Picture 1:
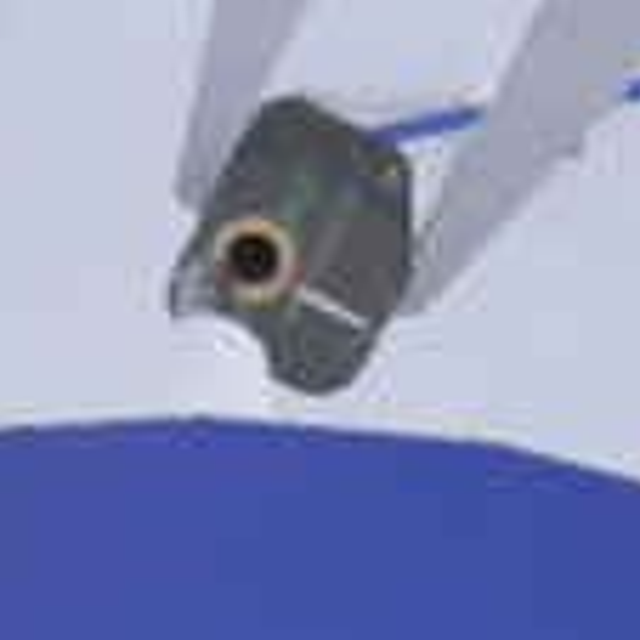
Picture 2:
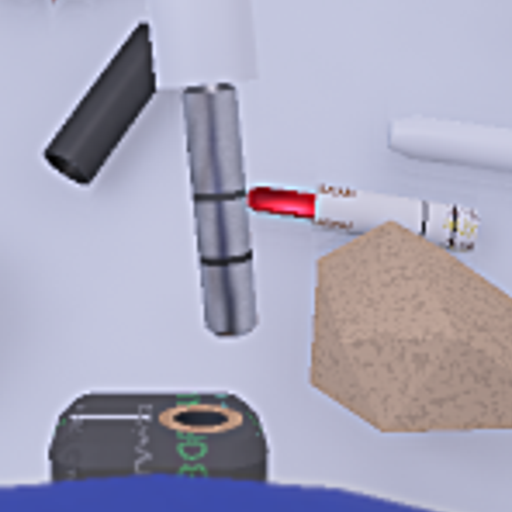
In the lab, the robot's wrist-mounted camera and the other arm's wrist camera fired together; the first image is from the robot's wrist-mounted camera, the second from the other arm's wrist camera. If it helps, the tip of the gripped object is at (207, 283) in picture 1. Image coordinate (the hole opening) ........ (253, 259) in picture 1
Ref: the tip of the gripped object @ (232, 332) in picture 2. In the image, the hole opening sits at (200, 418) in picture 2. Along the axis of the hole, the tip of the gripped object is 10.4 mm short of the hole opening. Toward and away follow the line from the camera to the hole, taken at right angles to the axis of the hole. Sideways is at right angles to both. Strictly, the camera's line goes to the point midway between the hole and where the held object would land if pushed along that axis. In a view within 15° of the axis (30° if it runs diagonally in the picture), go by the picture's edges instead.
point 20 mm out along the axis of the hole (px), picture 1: (235, 309)
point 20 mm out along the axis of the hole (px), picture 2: (202, 255)
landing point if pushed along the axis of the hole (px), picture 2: (230, 413)
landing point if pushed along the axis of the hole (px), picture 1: (217, 258)

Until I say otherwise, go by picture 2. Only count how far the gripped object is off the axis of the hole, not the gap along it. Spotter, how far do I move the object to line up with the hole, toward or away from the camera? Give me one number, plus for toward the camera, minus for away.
+2 mm

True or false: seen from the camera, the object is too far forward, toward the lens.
False

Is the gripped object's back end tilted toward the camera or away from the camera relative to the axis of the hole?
toward

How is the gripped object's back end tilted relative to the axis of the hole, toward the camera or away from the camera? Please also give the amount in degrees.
3.1 degrees toward
